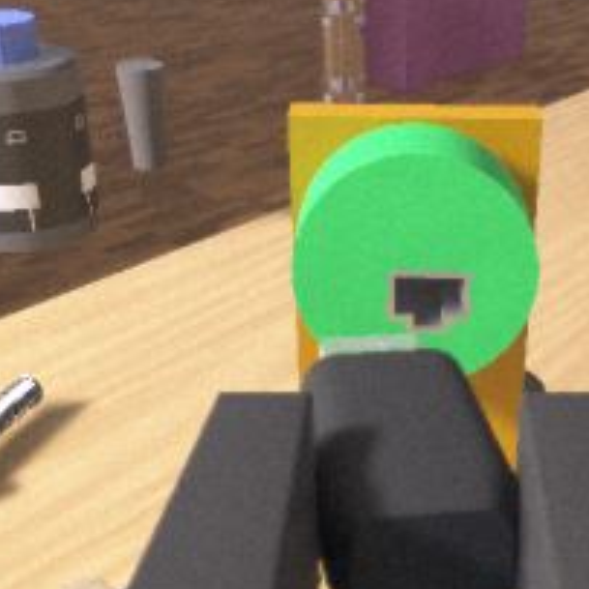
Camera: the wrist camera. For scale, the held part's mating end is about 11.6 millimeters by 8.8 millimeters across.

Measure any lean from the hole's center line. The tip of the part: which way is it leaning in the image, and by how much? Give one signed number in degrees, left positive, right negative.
7.5°
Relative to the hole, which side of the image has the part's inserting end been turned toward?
Left
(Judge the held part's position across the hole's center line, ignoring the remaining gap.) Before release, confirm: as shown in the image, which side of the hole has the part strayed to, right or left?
Left
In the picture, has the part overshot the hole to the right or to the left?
It has overshot to the left.
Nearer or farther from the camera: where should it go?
farther
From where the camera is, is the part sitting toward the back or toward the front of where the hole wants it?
front
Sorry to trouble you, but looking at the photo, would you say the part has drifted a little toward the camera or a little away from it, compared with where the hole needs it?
toward
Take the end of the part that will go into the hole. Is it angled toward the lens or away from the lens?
Away from the lens
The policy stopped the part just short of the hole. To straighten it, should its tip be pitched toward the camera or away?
Its tip should be pitched toward the camera.
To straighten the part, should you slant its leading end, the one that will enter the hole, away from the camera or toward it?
toward
